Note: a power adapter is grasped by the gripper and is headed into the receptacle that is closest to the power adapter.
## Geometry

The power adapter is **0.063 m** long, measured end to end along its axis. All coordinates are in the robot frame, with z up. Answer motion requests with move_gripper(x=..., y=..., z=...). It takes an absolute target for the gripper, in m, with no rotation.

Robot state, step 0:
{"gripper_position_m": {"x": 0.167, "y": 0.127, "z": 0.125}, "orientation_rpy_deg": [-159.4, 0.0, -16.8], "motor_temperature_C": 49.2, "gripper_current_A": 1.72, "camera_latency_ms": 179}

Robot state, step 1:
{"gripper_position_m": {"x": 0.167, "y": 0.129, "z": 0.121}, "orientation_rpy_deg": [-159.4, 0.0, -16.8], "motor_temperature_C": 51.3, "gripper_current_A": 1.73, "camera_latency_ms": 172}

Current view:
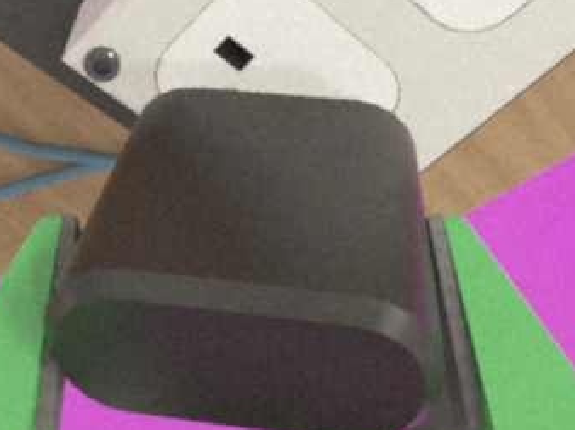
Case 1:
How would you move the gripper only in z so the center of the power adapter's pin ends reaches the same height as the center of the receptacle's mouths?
move_gripper(x=0.167, y=0.129, z=0.117)
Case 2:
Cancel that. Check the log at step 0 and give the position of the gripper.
{"x": 0.167, "y": 0.127, "z": 0.125}
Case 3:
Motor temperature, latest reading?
51.3 C
